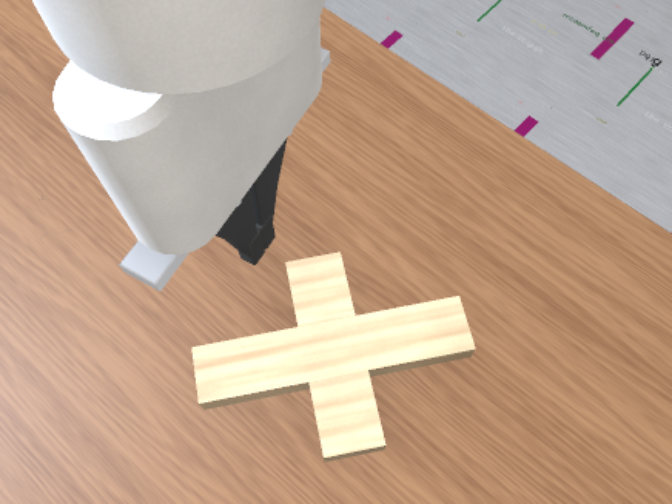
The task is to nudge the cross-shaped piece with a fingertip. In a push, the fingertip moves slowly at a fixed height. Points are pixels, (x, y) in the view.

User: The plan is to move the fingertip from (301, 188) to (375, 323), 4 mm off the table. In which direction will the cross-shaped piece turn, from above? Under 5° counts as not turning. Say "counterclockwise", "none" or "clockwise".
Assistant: clockwise

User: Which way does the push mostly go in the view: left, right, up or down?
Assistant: down
